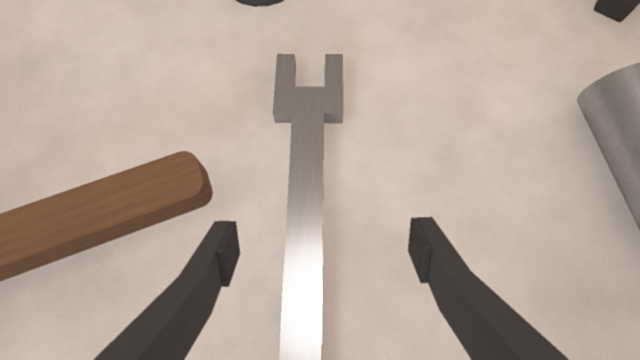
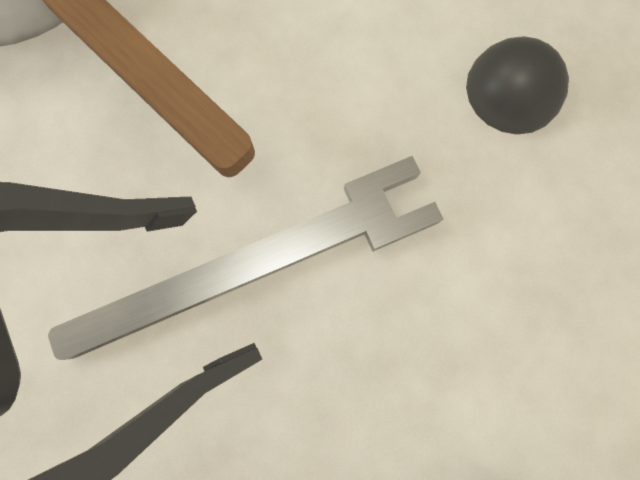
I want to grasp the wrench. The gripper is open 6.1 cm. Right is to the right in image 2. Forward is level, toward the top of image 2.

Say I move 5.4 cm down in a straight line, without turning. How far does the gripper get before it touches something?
About 4.5 cm
